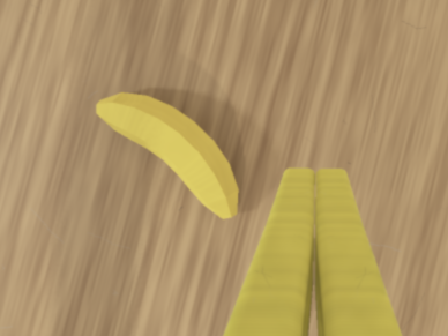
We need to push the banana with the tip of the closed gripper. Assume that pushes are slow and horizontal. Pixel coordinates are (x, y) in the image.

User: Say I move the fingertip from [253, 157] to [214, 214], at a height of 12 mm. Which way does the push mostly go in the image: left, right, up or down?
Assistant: down

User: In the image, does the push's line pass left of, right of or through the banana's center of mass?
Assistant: Right of it

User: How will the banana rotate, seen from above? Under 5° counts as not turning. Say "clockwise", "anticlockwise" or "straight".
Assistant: clockwise
